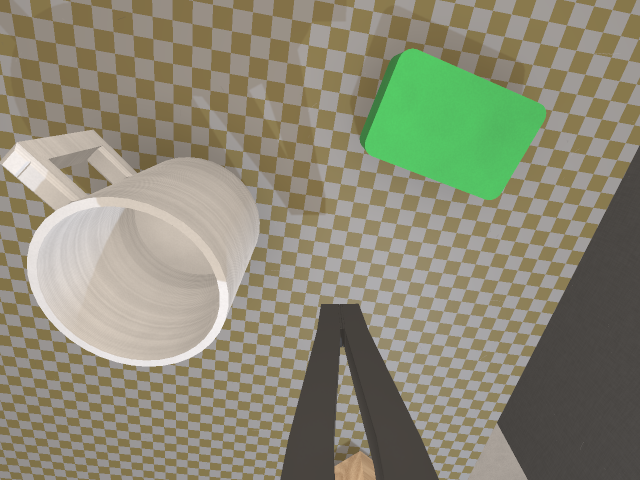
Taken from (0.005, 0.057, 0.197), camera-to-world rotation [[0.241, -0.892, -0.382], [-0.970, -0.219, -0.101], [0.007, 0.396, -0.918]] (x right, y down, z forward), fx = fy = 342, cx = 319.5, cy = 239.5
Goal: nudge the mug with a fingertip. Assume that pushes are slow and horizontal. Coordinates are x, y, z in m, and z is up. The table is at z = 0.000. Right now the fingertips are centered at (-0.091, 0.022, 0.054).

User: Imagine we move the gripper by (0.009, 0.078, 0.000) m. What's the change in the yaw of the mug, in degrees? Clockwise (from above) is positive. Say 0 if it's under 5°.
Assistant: 0
